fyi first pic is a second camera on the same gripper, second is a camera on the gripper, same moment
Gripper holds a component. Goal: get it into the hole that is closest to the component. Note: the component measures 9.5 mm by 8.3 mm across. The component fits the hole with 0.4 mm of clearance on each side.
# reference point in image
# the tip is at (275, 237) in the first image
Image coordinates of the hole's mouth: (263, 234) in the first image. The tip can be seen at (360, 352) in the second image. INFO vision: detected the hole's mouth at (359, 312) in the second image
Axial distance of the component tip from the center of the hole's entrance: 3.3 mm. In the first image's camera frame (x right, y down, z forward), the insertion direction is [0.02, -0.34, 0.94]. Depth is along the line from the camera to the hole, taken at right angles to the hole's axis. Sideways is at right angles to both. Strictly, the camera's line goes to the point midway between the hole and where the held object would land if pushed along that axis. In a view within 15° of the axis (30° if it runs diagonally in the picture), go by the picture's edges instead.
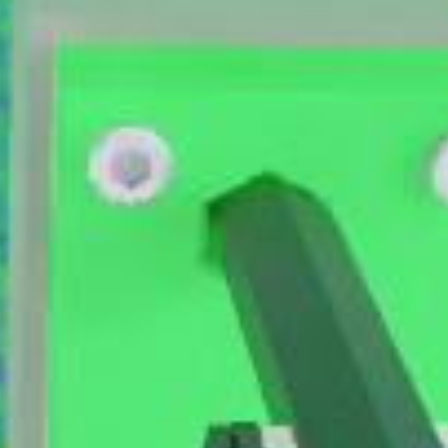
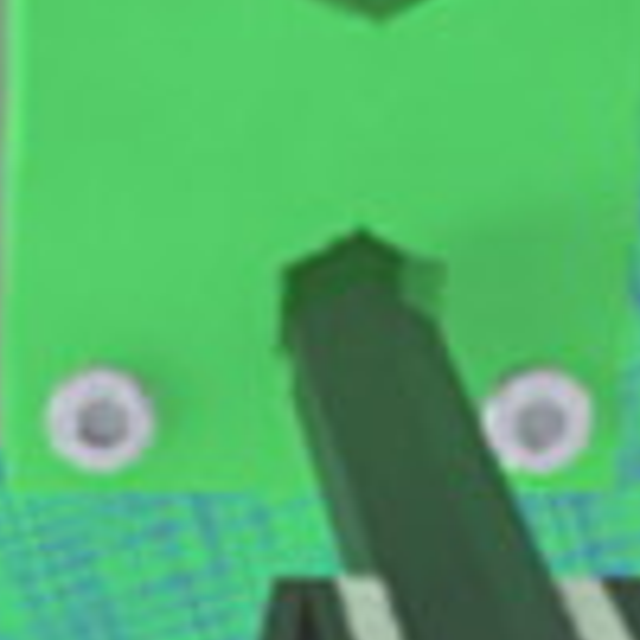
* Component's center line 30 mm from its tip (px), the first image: (345, 417)
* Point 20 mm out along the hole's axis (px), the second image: (421, 445)
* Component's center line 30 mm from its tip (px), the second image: (451, 594)
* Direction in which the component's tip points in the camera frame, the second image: [0.00, -0.31, 0.95]
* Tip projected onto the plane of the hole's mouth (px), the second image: (351, 332)
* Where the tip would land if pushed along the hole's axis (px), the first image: (270, 220)
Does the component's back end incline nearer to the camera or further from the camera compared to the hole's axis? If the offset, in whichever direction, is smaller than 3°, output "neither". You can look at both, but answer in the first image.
neither
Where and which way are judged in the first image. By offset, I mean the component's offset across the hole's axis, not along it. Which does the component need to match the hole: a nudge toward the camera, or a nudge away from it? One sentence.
It needs a nudge away from the camera.
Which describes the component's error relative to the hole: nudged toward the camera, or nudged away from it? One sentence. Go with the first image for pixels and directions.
It's nudged toward the camera.
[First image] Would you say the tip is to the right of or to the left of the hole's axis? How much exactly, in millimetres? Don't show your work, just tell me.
Right, 0.8 mm
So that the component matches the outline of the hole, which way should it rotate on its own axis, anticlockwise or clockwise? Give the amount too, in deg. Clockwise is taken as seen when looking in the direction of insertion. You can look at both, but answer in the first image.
Clockwise, 1°
